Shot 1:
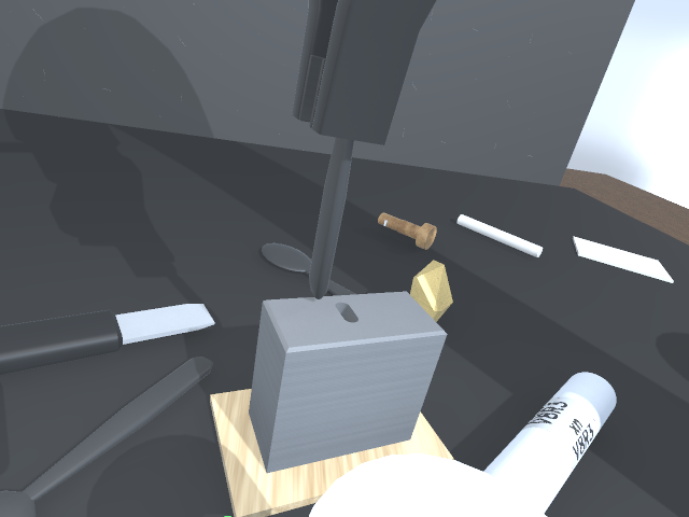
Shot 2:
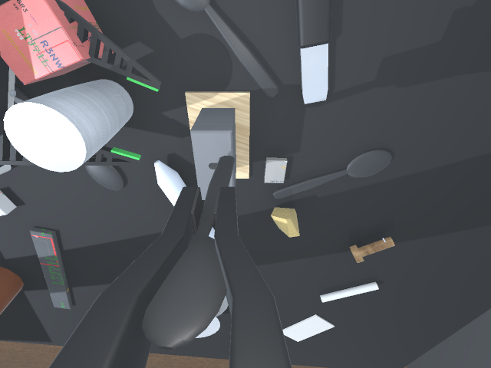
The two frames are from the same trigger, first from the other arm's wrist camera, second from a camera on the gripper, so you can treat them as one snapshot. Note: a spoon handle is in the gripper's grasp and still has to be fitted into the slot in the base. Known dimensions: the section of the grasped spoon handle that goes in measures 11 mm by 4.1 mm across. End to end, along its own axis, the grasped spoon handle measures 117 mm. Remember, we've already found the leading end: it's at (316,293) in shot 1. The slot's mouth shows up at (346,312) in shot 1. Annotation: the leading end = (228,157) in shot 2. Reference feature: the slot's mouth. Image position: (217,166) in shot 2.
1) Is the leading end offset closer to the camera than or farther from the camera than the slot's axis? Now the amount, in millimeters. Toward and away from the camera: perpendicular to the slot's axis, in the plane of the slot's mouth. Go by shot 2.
10.0 mm closer
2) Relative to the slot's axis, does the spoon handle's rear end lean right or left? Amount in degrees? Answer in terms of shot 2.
5° left
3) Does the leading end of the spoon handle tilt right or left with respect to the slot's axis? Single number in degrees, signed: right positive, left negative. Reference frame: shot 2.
5
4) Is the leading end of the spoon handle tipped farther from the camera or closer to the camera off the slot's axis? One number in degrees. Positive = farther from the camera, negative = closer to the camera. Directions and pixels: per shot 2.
1
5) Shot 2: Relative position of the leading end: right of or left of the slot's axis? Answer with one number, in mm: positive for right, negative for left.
6.5
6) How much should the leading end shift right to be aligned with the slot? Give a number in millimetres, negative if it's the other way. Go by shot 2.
-6.5
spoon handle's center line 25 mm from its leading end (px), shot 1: (328,229)
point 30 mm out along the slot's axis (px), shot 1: (364,231)
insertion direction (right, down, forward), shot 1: [-0.18, 0.89, 0.43]
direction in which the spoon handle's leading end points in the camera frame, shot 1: [-0.18, 0.84, 0.51]
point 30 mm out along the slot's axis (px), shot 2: (212,190)
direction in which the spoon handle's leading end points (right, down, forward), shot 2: [0.08, -0.53, 0.85]
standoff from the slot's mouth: 2.7 mm
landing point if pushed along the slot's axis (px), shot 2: (228,155)
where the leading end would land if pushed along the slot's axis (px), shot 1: (314,300)
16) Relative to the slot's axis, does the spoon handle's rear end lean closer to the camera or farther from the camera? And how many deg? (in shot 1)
5° closer
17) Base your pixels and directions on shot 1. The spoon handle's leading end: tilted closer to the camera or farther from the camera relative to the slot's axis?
farther
